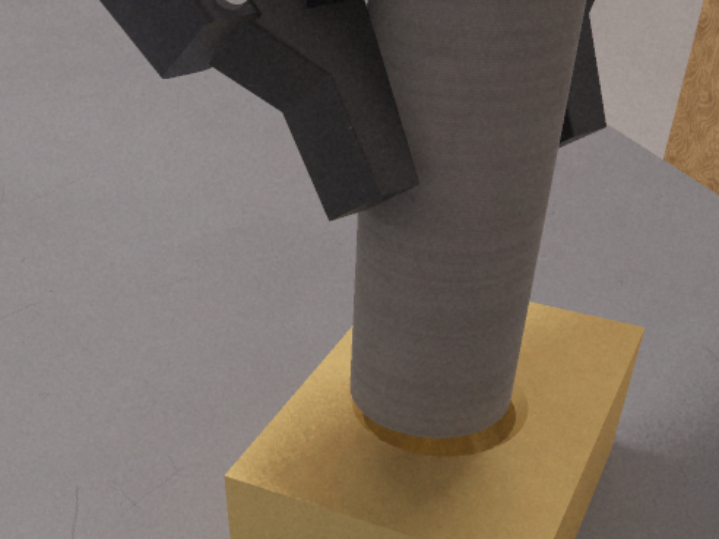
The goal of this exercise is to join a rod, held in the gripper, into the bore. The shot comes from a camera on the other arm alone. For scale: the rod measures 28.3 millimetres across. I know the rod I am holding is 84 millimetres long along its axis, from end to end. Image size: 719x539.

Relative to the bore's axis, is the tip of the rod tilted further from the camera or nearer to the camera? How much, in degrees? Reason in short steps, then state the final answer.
If it were straight, the rod would be seen about 55° from end-on
It's seen about 56° from end-on
Its upper end leans 56 - 55 = 1° further from the camera, so its tip points nearer to the camera
Answer: 1° nearer
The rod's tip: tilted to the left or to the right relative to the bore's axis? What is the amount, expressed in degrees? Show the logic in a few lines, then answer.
Tip at (429, 389)
50 mm back along its center line: (464, 92)
If it were straight, that would be at (459, 93)
The difference has a component of 5.0 px to the right
At about 7.2 px/mm, that's 5.0 / 7.2 = 0.7 mm
Its upper end leans asin(0.7 / 50) = 1° that way, so its tip points to the left
Answer: 1° left
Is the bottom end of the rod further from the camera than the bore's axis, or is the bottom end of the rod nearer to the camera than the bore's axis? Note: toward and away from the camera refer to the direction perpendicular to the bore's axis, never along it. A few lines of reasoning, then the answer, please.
Tip at (429, 389), bore at (439, 400)
Gap along the axis ≈ 8.3 mm
Pushed straight in, it lands at (426, 426)
Its miss has a component of 26.7 px nearer to the camera
Scale that way ≈ 3.21 px/mm
Offset = 26.7 / 3.21 = 8.3 mm
Answer: Nearer
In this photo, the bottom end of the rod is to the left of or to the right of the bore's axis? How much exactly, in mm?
1.9 mm left
